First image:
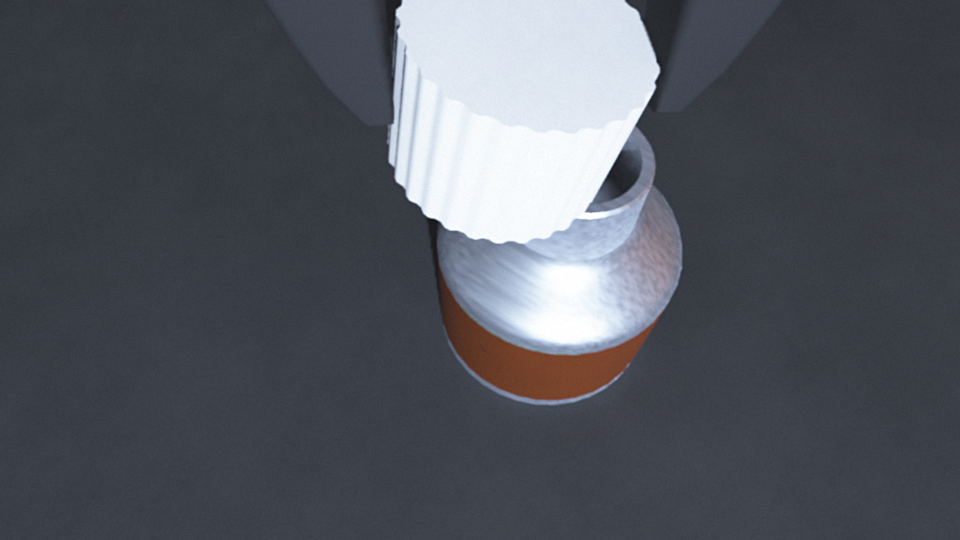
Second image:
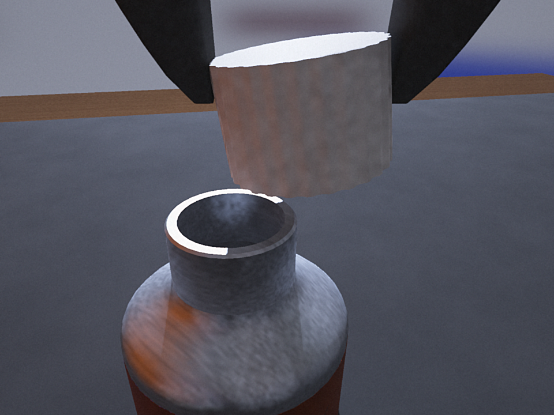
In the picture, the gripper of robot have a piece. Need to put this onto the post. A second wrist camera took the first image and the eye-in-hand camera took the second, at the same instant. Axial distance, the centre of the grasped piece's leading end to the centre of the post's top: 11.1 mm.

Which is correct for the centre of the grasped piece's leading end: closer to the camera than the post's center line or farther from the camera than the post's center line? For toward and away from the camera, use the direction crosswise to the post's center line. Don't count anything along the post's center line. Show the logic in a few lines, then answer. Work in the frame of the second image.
The second image: leading end at [309, 161], post at [231, 217]
The first image: leading end at [495, 152], post at [579, 154]
Let g be the gap along the axis, d the offset away from the second image's camera, and s the offset to the right in the second image
s ≈ 19.0 mm
In the second image it looks 12.6 mm out along the axis: 0.86 g + 0.5 d - 0.06 s = 12.6
In the first image it looks -3.0 mm out along the axis: 0.68 g - 0.68 d - 0.26 s = -3.0
Solving: g = 11.2 mm, d = 8.3 mm
Final answer: farther

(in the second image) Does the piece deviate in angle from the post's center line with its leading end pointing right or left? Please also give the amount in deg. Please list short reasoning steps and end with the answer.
Leading end at [309, 161]
20 mm back along its center line: [300, 78]
If it were straight, that would be at [313, 77]
The difference has a component of 13.3 px left
At about 4.49 px/mm, that's 13.3 / 4.49 = 3.0 mm
Its top leans asin(3.0 / 20) = 9° that way, so its leading end points right
Final answer: 9° right

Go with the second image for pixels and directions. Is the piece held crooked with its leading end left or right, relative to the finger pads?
right

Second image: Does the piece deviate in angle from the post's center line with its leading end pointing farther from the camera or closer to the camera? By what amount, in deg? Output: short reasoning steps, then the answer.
Leading end at [309, 161]
20 mm back along its center line: [300, 78]
If it were straight, that would be at [313, 77]
The difference has a component of 0.5 px farther from the camera
At about 0.97 px/mm, that's 0.5 / 0.97 = 0.5 mm
Its top leans asin(0.5 / 20) = 1° that way, so its leading end points closer to the camera
Final answer: 1° closer
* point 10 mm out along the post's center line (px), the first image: [588, 119]
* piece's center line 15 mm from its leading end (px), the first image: [513, 91]
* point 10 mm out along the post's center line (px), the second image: [229, 179]
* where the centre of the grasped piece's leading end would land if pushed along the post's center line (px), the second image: [307, 201]
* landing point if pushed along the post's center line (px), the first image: [492, 190]
